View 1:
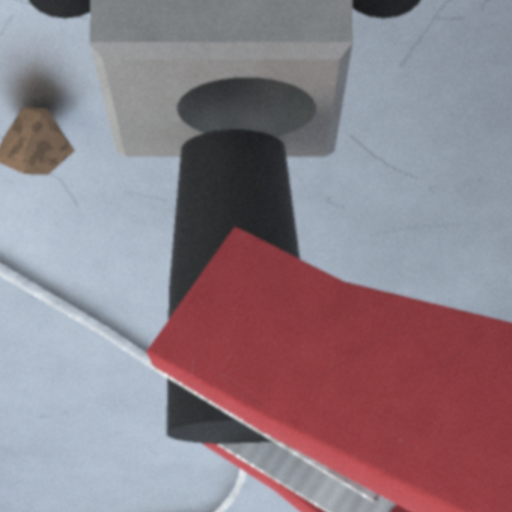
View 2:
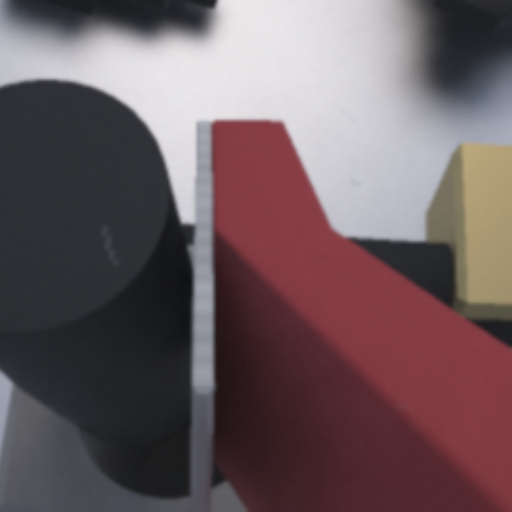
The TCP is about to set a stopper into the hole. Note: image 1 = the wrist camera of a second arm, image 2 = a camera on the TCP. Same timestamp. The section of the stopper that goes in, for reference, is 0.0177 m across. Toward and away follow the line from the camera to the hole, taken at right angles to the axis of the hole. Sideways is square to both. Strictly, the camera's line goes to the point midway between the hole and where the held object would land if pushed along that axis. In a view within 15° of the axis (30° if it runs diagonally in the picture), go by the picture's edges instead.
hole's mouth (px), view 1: (246, 110)
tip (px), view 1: (233, 150)
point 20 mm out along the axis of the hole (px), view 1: (246, 254)
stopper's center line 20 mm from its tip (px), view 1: (236, 295)
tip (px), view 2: (131, 376)
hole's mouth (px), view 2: (170, 409)
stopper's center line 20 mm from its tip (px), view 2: (86, 300)
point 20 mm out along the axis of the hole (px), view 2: (142, 338)
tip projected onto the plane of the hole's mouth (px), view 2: (138, 390)
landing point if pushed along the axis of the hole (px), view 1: (233, 121)
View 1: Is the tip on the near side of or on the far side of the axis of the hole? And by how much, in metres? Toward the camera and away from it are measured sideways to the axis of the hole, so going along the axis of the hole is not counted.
0.0034 m to the far side
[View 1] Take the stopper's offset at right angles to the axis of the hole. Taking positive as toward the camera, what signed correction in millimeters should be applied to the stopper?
+3.4 mm
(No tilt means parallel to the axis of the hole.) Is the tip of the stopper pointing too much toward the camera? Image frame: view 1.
Yes
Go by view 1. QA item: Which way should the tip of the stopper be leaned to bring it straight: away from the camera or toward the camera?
The tip should be leaned 2° away from the camera.
